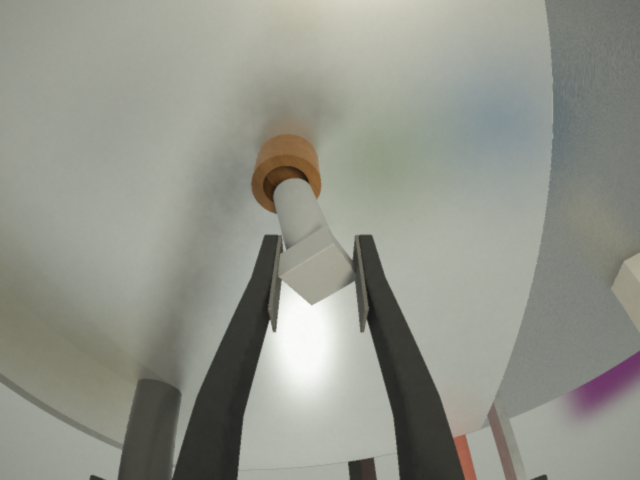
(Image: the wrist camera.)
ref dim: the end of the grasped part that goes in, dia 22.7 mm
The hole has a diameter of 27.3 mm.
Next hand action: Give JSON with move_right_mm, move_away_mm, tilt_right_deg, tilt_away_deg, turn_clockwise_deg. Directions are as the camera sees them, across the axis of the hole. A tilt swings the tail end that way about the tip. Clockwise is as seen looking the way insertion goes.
{"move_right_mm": -3.9, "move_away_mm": -2.7, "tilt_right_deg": -10, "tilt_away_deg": 2, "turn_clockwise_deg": 0}
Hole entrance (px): [286, 186]
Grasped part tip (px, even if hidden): [292, 194]
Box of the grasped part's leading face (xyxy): [275, 179, 309, 208]
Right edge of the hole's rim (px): [309, 187]
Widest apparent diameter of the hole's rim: 47 px
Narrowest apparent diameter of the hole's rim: 40 px
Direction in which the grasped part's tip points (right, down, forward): [-0.24, -0.61, 0.75]
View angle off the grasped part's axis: 31.9°
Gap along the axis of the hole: 4.2 mm
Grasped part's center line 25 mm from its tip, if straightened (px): [292, 220]
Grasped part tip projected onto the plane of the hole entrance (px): [292, 190]
